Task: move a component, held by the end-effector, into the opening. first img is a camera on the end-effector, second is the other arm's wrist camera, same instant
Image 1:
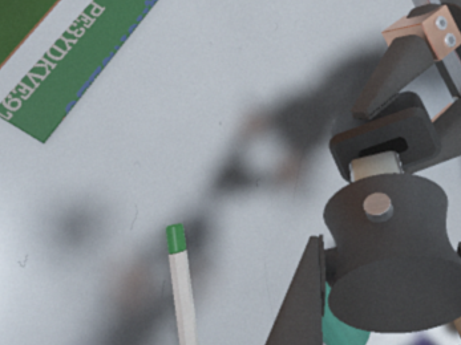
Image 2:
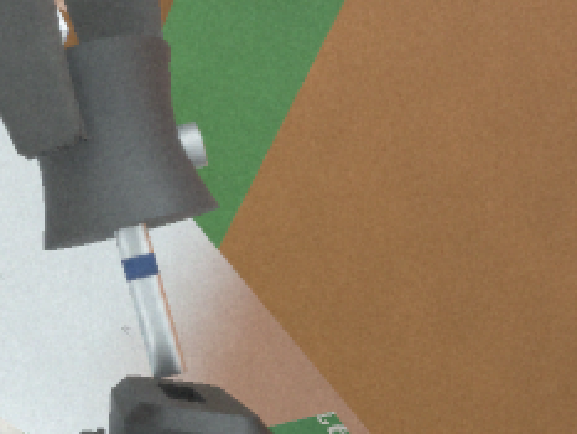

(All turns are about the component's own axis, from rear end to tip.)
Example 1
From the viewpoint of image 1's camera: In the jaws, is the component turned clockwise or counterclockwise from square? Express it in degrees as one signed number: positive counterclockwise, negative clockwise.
20.6

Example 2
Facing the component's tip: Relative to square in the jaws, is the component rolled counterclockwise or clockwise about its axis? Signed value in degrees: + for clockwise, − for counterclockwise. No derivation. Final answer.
20.6

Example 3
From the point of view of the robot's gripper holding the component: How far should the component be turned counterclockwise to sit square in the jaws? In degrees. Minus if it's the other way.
-20.6

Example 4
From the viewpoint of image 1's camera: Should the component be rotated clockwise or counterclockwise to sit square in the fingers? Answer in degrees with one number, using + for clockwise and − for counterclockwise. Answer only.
20.6

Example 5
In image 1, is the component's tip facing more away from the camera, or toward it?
away
